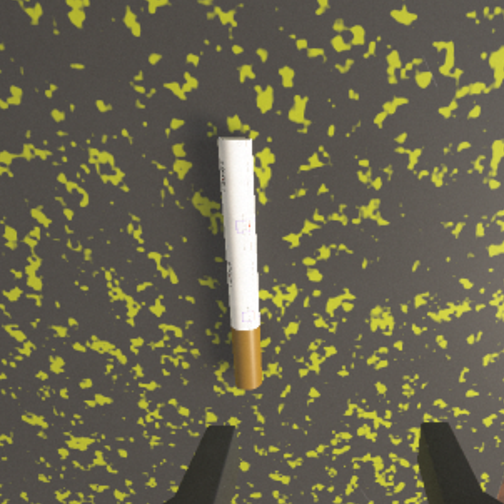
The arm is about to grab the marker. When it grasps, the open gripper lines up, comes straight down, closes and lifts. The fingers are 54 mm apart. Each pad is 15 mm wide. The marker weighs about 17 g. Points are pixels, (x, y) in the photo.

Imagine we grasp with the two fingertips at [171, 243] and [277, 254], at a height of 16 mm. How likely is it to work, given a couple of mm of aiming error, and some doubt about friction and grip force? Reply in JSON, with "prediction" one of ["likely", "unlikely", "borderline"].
{"prediction": "unlikely"}
